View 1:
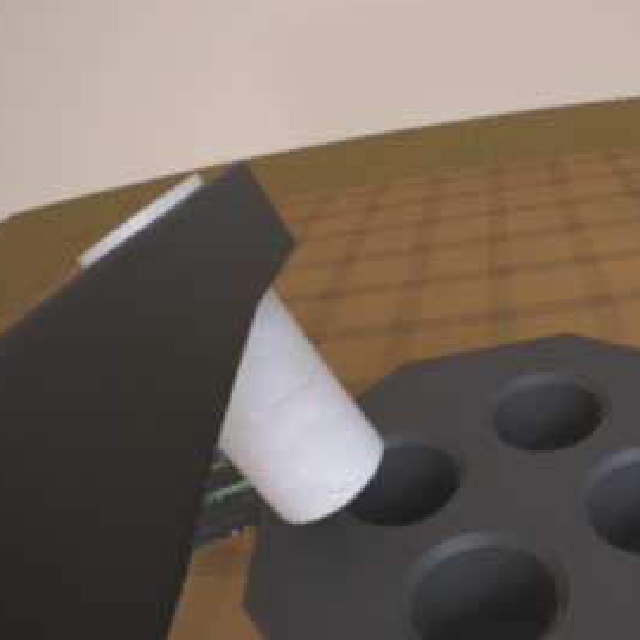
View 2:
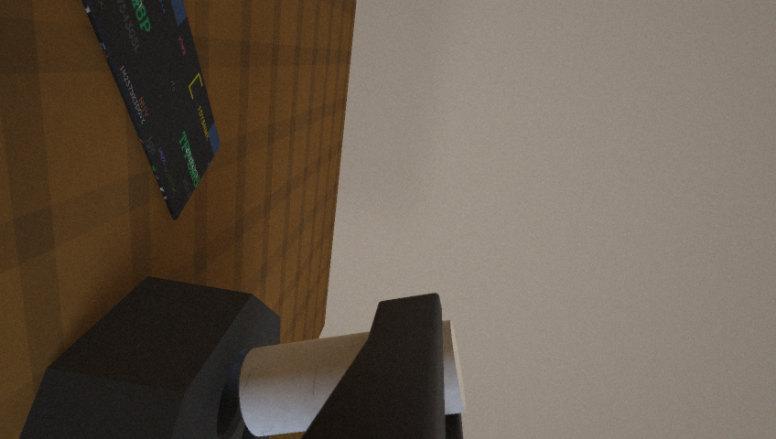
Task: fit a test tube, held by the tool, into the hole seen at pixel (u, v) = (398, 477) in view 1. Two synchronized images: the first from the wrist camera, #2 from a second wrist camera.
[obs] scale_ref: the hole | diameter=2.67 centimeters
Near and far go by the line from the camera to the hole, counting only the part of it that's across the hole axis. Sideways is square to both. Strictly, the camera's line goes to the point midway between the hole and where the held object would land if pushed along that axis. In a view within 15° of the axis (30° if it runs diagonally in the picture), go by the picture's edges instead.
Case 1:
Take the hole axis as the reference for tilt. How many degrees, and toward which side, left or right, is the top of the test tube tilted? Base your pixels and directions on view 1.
17.4 degrees, left
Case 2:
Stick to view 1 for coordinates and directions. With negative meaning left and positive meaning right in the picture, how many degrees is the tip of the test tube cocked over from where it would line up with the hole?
17.4°
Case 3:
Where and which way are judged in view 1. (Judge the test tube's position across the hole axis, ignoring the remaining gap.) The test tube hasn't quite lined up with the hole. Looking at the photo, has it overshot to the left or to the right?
It has overshot to the left.
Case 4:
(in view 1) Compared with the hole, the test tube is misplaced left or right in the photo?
Left
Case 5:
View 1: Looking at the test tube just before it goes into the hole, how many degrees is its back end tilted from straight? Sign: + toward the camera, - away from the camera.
-8.5°
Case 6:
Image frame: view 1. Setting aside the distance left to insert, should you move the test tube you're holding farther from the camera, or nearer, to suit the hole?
Farther
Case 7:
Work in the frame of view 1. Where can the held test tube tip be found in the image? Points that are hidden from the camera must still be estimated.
[331, 477]
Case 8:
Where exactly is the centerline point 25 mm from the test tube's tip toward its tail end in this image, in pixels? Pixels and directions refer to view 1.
[256, 385]
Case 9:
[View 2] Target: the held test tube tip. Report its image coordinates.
[256, 391]
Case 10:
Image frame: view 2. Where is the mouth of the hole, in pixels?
[236, 394]
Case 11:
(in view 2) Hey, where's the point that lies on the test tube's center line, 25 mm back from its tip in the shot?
[333, 381]
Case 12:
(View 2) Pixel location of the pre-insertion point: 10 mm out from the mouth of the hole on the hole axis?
[265, 399]
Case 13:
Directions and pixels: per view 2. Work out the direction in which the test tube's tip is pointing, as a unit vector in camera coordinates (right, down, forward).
[-0.97, 0.17, 0.14]
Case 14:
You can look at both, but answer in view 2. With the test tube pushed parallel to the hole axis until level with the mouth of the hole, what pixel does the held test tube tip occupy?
[225, 385]
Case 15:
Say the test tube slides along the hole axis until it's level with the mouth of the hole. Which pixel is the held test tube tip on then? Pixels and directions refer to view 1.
[344, 510]
